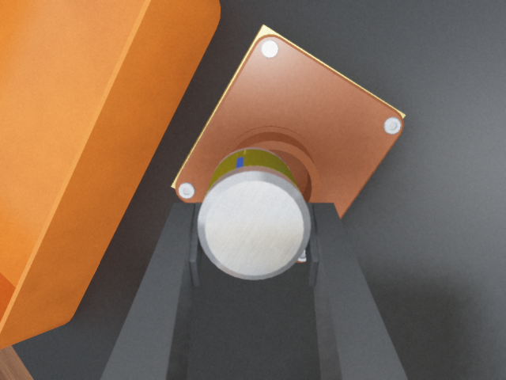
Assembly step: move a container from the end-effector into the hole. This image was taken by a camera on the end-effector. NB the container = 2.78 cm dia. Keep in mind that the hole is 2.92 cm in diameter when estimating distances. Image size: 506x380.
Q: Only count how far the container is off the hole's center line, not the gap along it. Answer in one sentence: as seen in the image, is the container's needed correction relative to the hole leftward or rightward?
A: Its needed correction is rightward.
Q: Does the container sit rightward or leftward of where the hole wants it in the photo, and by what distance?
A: Leftward, 6.6 mm
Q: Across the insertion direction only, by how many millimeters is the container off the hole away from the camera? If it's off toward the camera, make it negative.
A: -4.6 mm
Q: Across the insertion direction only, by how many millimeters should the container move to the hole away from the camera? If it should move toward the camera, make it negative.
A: +4.6 mm
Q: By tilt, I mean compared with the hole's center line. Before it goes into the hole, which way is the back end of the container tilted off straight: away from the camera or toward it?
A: The back end is tilted 6° toward the camera.
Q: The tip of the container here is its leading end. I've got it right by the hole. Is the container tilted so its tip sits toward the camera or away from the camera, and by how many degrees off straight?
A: Tip away from the camera, 6°
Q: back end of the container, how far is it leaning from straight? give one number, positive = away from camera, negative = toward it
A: -6°
